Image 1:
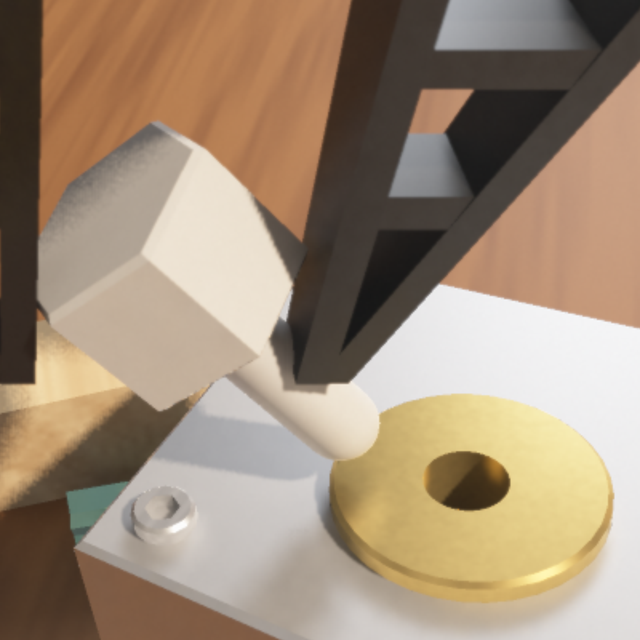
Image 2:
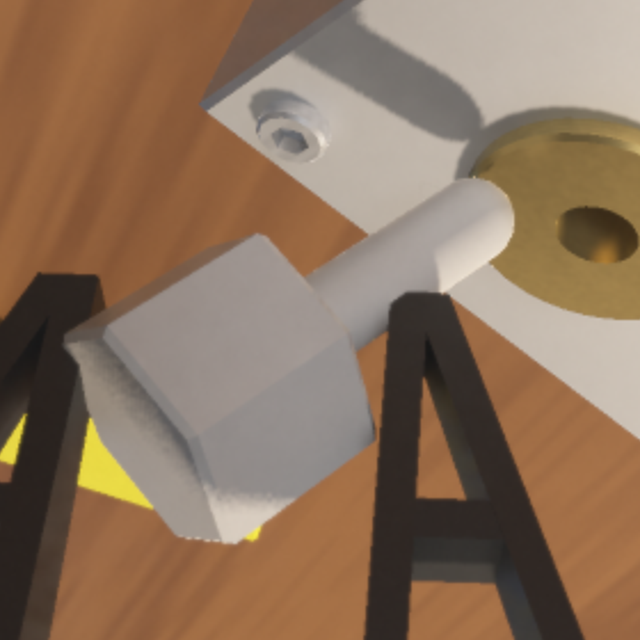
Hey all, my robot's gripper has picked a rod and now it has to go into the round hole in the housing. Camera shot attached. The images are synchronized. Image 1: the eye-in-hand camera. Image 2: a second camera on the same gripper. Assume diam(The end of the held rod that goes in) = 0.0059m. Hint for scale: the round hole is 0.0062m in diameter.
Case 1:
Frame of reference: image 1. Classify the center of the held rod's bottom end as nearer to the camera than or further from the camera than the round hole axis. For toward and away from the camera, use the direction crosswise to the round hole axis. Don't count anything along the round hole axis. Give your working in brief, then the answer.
Image 1: leading end at (361, 441), round hole at (466, 480)
Image 2: leading end at (502, 200), round hole at (596, 235)
Let g be the gap along the axis, d the offset away from image 1's camera, and s the offset to the right in image 1
s ≈ -7.6 mm
In image 1 it looks 2.5 mm out along the axis: 0.69 g + 0.73 d + 0.04 s = 2.5
In image 2 it looks -0.7 mm out along the axis: 0.77 g - 0.62 d + 0.12 s = -0.7
Solving: g = 1.9 mm, d = 2.0 mm
Final answer: Further

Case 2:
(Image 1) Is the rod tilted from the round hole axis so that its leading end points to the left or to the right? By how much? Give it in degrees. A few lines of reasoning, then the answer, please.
Leading end at (361, 441)
20 mm back along its center line: (195, 297)
If it were straight, that would be at (350, 232)
The difference has a component of 156.9 px to the left
At about 14.71 px/mm, that's 156.9 / 14.71 = 10.7 mm
Its back end leans asin(10.7 / 20) = 32° that way, so its leading end points to the right
Final answer: Right, 32°

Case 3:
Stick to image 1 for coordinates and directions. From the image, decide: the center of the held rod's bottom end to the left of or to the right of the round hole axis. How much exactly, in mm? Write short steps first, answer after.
Leading end at (361, 441), round hole at (466, 480)
Gap along the axis ≈ 2.0 mm
Pushed straight in, it lands at (362, 459)
Its miss has a component of 103.2 px to the left
Scale that way ≈ 13.6 px/mm
Offset = 103.2 / 13.6 = 7.6 mm
Final answer: Left, 7.6 mm
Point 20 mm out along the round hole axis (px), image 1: (471, 269)
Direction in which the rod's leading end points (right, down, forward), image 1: [0.72, 0.54, 0.44]
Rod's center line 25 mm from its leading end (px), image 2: (205, 397)
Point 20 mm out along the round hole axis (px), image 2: (534, 470)
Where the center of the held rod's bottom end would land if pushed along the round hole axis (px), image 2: (508, 179)
